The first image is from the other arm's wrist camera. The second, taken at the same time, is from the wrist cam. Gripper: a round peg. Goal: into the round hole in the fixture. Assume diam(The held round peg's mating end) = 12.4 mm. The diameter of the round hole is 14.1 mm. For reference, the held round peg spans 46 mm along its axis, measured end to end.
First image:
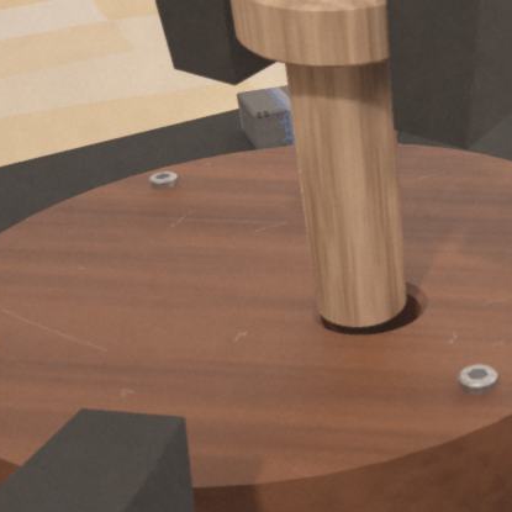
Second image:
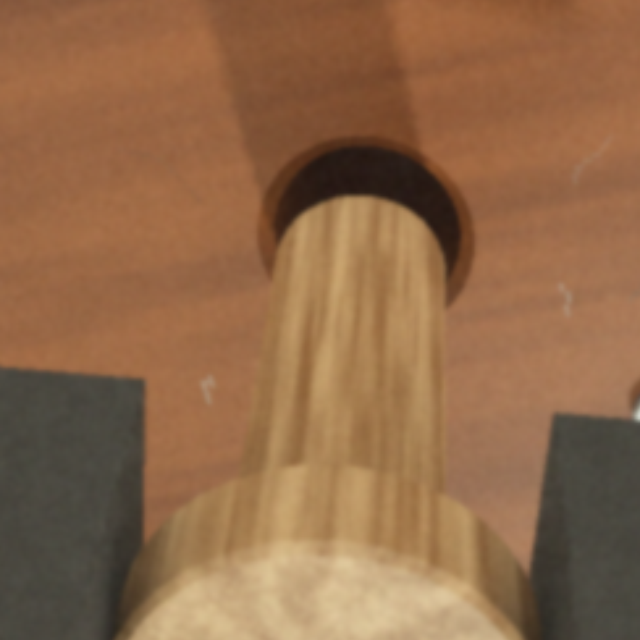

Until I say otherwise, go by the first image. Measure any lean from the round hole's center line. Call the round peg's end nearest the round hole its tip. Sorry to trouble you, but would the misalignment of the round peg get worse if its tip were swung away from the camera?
Yes
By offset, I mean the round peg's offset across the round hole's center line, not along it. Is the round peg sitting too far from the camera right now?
No
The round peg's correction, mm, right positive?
1.1 mm
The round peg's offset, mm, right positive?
-1.1 mm
